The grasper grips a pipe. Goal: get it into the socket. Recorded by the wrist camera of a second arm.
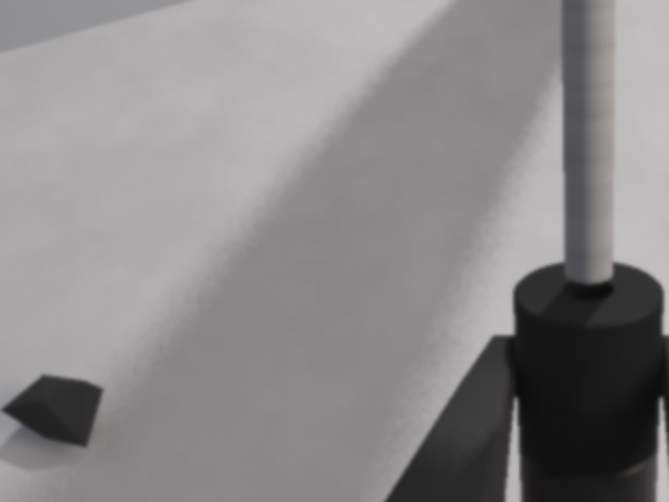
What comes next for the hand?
It's lined up and straight, so guide it straight in.

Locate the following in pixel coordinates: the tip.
[588, 272]

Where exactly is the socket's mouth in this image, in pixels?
[588, 289]

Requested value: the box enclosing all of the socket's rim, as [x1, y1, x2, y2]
[562, 278, 614, 300]

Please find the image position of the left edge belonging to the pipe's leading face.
[564, 272]

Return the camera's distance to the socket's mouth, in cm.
12.3 cm

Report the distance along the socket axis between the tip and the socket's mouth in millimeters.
2 mm

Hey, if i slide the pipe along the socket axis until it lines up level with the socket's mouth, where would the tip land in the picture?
[588, 289]

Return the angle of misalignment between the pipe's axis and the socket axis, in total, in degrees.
0
